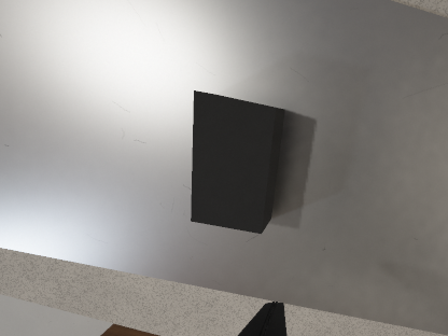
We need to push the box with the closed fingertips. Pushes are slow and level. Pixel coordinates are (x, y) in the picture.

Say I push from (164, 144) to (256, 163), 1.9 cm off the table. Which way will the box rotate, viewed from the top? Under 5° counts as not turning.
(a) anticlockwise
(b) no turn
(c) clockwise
c
